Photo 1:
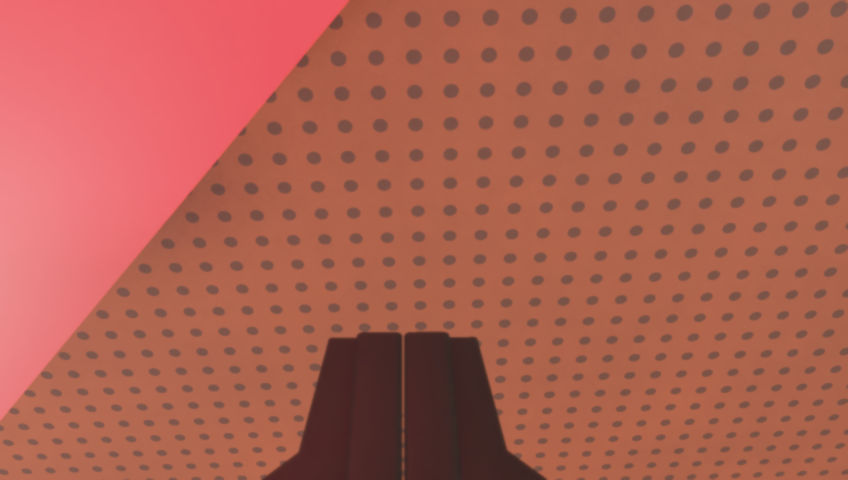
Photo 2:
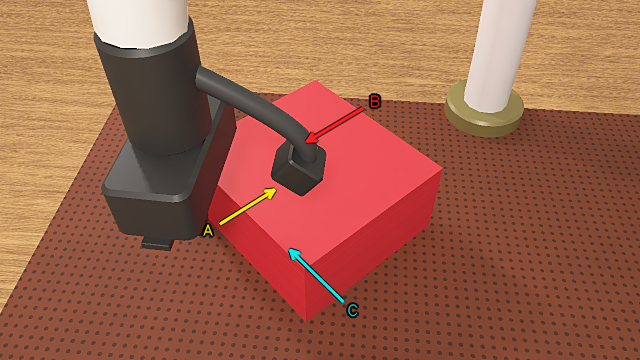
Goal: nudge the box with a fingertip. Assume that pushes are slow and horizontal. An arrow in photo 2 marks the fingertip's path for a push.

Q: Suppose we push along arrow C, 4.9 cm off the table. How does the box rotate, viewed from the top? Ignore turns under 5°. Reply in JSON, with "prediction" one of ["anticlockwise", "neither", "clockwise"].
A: {"prediction": "clockwise"}
